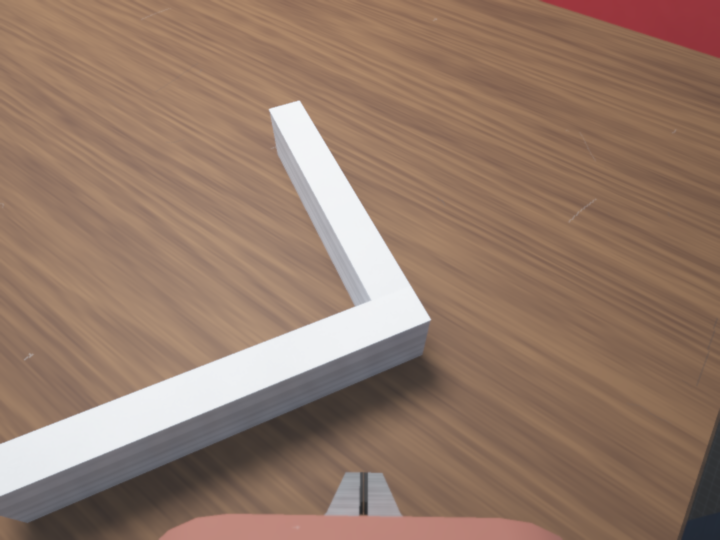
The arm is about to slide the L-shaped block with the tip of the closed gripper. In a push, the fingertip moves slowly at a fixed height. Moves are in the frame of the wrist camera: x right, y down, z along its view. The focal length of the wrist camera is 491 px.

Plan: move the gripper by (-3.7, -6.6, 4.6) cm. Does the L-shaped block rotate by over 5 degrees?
No.

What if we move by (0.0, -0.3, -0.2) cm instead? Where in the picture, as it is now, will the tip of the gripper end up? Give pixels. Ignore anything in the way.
(363, 472)

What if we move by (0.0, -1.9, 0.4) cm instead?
(363, 417)
